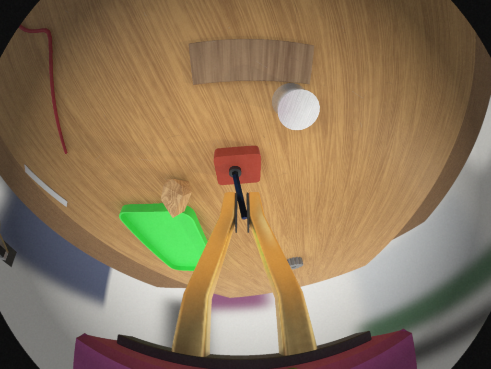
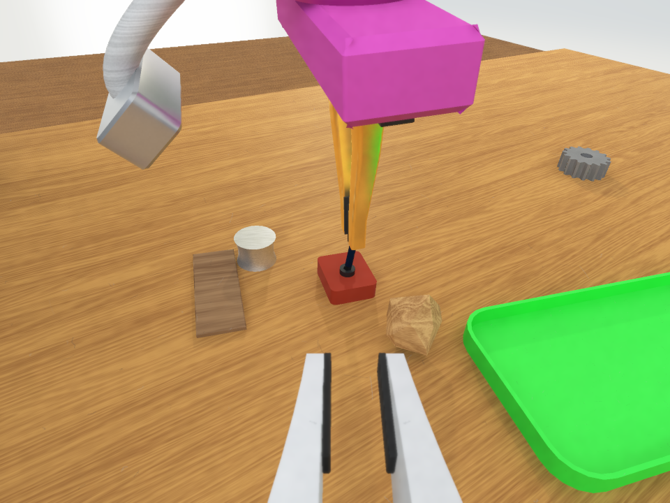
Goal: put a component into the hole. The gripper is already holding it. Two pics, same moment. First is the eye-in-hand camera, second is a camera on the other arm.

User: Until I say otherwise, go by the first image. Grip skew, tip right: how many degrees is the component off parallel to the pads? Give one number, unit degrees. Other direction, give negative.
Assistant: -11

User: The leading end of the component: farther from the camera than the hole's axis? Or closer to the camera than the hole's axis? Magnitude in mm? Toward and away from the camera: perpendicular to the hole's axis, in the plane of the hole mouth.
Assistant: Farther, 0.6 mm

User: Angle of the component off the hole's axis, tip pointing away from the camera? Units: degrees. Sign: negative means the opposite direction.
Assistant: -11

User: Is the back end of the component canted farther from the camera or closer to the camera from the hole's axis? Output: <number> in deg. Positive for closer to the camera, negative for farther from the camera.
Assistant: -11

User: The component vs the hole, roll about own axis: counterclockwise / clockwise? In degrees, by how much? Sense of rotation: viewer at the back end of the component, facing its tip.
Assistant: Hard to tell from this view: probably between 22° clockwise and 15° counterclockwise. A closer look or another angle would help.

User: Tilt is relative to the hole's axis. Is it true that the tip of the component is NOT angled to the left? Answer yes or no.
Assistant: no

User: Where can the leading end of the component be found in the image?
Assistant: (235, 175)

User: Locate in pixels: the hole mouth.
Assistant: (235, 173)

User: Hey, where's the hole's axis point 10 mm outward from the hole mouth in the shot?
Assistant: (235, 181)

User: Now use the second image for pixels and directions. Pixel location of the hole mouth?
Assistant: (347, 268)

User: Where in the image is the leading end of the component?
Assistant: (348, 265)

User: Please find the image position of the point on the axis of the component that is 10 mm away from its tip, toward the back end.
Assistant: (351, 252)

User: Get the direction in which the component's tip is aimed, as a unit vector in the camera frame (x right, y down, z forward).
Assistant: [-0.19, 0.88, 0.43]

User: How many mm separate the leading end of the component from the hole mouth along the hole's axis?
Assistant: 1.9 mm

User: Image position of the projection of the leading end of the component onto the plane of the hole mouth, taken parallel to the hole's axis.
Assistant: (348, 267)

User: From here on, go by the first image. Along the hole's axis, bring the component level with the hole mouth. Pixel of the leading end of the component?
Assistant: (235, 173)
